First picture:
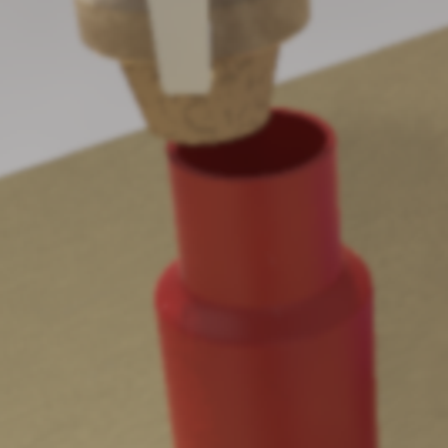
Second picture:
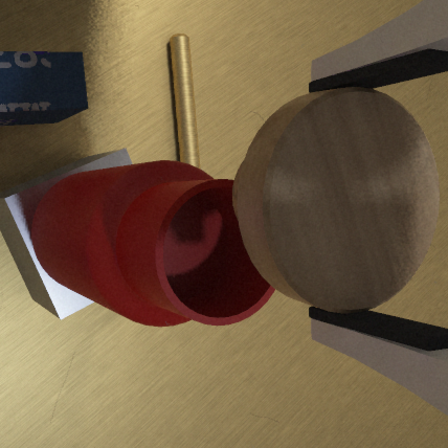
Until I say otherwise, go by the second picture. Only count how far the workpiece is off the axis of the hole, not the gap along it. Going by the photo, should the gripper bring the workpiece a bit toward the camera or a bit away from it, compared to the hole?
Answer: A bit toward the camera, 7 mm.

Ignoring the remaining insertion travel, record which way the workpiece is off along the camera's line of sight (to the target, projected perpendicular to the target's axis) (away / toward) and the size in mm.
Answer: Away, 7 mm

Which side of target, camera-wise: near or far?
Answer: Far.

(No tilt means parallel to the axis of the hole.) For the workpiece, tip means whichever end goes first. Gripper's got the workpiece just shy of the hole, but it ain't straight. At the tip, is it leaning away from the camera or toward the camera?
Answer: Toward

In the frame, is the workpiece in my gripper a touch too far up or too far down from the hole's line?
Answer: up

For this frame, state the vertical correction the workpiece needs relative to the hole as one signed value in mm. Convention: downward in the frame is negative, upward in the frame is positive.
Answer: -15 mm

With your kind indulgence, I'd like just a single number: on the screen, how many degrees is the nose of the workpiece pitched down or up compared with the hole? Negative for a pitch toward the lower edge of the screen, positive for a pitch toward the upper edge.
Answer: +3°

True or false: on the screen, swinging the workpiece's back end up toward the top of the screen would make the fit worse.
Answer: False
